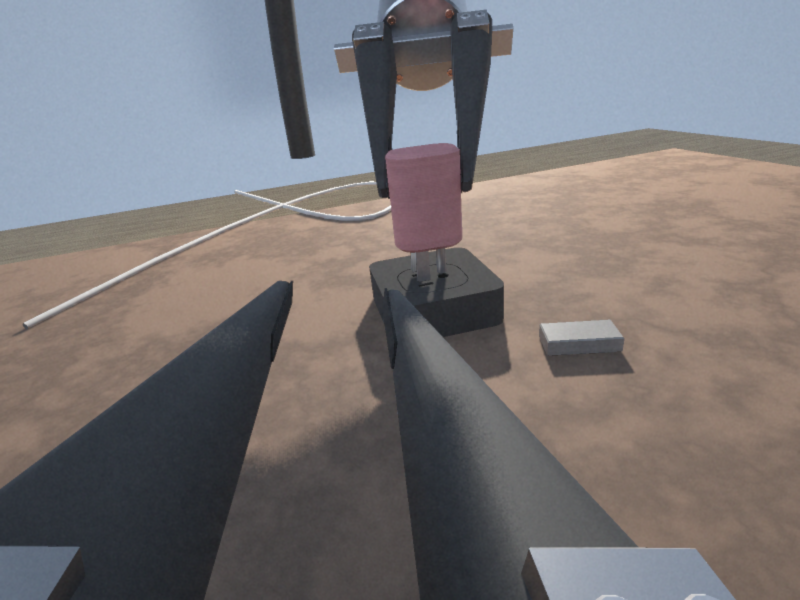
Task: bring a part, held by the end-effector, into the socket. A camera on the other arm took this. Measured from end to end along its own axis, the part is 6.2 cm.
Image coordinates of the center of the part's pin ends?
(430, 274)

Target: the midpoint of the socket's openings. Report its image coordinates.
(432, 277)

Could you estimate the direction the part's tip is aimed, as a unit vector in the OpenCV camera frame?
[0.10, 0.89, 0.45]

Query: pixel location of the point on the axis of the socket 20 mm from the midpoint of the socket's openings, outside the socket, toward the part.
(429, 240)

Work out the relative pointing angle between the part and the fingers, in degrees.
62.0°

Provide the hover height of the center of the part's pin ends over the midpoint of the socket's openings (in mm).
1.8 mm

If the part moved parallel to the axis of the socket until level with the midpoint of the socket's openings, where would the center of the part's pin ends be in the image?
(431, 277)

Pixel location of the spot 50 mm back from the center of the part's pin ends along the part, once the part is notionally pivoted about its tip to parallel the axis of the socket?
(423, 175)

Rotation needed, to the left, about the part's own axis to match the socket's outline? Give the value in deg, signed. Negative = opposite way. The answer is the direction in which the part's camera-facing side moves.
-1.9

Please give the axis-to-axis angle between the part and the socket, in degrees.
0.1°

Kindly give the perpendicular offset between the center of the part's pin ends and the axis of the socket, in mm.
0.6 mm
